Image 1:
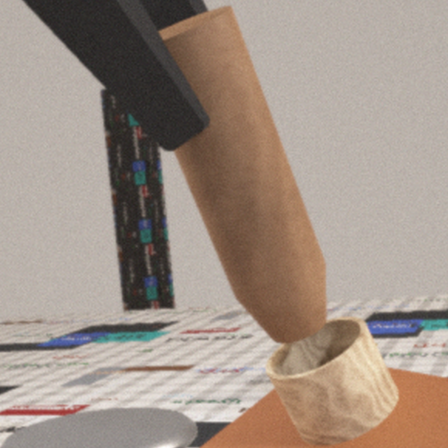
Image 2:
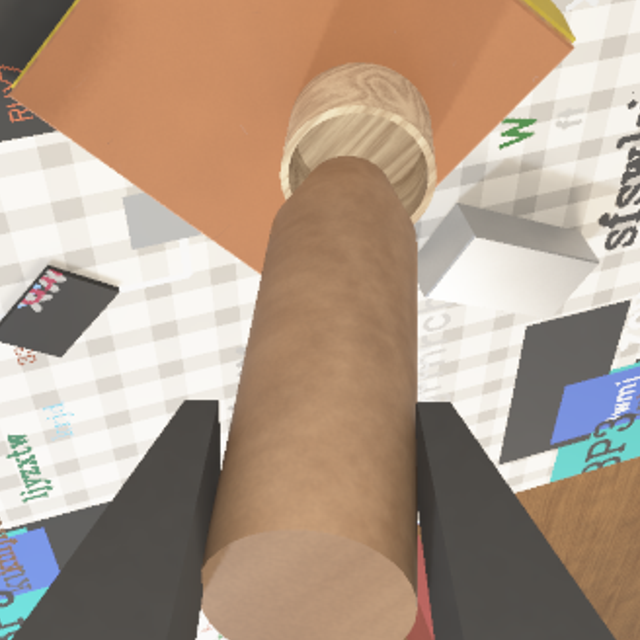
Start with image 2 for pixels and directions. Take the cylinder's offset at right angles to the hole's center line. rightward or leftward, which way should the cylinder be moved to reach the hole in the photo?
rightward
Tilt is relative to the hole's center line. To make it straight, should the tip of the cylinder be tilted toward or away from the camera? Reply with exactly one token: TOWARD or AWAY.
AWAY
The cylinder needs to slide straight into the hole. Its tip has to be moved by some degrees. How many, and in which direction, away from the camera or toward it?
6 degrees, away from the camera.
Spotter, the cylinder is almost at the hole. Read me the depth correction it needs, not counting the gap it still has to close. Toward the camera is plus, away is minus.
-1.0 mm
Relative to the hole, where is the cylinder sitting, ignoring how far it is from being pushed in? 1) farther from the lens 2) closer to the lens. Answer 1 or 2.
2
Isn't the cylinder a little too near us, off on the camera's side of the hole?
Yes
